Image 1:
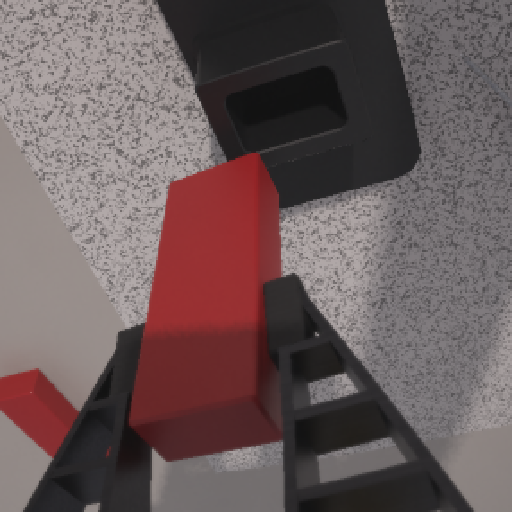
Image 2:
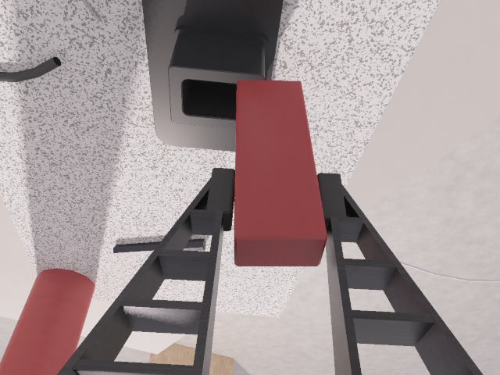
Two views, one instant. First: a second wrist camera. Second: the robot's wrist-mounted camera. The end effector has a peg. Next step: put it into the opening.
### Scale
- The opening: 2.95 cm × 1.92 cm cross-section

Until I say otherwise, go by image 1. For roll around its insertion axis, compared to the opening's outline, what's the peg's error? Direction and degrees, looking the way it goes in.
Counterclockwise 4.3°

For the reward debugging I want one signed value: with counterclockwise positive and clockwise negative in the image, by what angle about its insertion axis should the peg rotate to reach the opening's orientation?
-4.3°

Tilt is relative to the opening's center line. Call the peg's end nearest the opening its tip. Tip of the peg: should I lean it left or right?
Left.

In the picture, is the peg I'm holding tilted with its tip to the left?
No

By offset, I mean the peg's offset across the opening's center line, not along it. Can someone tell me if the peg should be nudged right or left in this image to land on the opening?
It should be nudged right.

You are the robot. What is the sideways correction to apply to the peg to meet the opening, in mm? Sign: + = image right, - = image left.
+18.3 mm

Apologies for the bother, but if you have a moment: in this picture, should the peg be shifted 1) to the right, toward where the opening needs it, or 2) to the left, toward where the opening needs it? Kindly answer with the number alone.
1

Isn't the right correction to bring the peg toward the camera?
Yes
